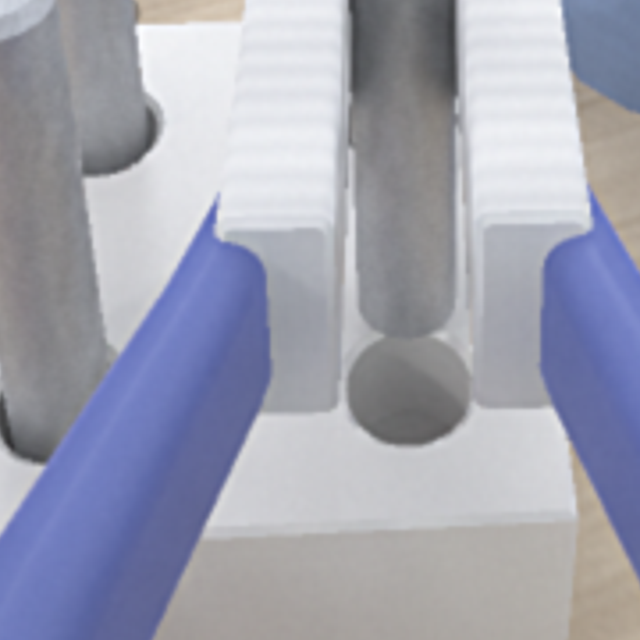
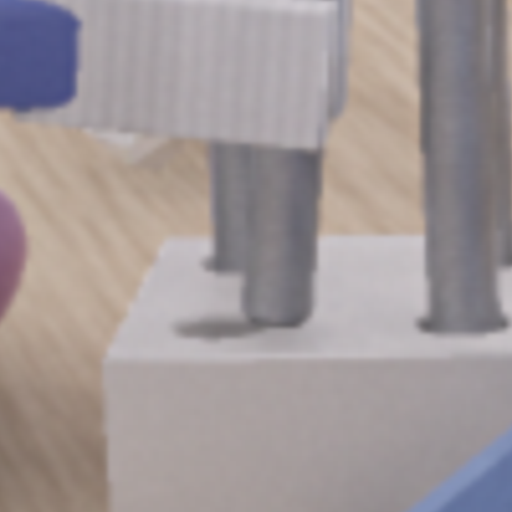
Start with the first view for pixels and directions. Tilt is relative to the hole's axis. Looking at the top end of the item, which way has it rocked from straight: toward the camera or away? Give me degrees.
Away from the camera, 6°
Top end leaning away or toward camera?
away
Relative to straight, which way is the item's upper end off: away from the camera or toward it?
Its upper end is off away from the camera.
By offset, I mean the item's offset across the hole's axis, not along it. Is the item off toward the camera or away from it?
away
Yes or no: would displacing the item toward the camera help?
Yes
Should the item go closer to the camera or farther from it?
Closer
